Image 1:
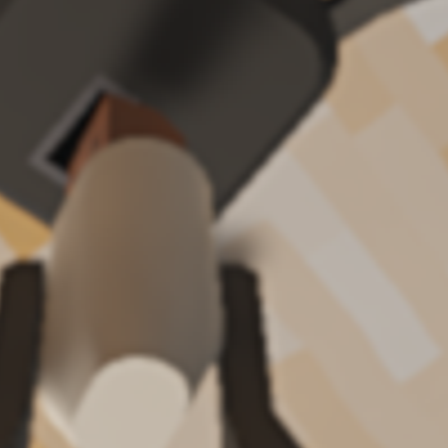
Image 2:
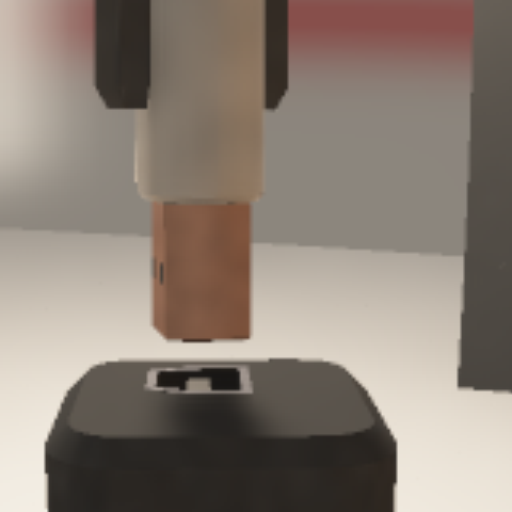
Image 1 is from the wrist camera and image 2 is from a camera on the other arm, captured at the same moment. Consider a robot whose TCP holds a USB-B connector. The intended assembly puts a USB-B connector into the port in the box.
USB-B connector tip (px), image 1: (130, 147)
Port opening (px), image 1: (108, 148)
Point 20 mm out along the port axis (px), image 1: (104, 268)
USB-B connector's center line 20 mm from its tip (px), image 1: (129, 273)
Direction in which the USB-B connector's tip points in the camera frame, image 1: [0.00, -0.34, 0.94]
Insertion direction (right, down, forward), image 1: [0.00, -0.34, 0.94]
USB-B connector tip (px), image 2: (199, 333)
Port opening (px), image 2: (198, 379)
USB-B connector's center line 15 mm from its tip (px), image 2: (198, 163)
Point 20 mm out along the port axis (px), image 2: (197, 161)
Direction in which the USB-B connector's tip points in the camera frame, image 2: [0.00, 0.98, 0.19]
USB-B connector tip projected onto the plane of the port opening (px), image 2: (199, 388)
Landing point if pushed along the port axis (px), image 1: (130, 121)
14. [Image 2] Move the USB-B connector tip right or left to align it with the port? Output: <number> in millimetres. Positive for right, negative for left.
-0.1
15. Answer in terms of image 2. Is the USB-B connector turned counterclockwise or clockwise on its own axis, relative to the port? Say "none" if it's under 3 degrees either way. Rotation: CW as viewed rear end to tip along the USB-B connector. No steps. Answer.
Counterclockwise
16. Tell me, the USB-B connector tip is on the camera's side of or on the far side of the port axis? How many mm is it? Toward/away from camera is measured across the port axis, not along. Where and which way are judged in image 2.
3.2 mm to the camera's side
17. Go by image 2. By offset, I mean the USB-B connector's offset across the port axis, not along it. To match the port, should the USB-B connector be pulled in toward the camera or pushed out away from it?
Pushed out
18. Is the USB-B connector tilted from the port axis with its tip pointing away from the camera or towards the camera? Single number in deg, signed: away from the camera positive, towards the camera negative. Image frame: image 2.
0
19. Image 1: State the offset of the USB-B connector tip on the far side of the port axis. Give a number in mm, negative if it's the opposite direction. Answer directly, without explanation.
-2.6
